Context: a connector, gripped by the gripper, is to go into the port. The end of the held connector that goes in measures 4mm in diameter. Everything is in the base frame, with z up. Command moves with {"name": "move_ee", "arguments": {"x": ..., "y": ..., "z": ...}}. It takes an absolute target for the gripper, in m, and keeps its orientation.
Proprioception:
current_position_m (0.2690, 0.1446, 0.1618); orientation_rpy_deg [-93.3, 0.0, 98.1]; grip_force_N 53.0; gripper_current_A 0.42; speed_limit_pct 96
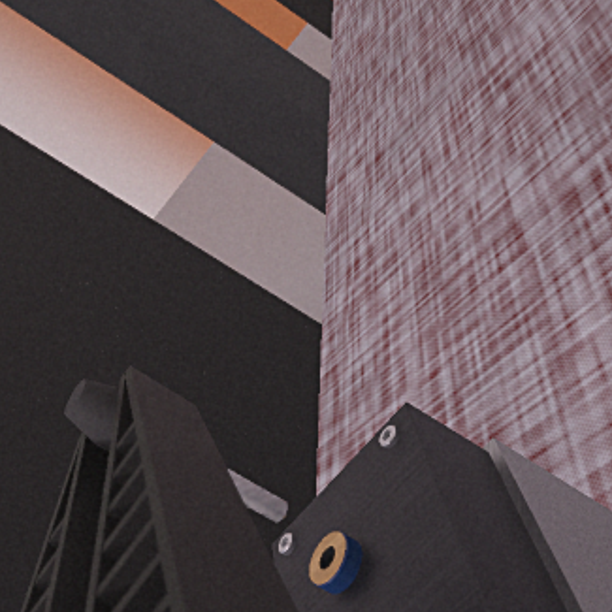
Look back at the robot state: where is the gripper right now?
(0.2690, 0.1446, 0.1618)

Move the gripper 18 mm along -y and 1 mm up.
{"name": "move_ee", "arguments": {"x": 0.2690, "y": 0.1266, "z": 0.1628}}
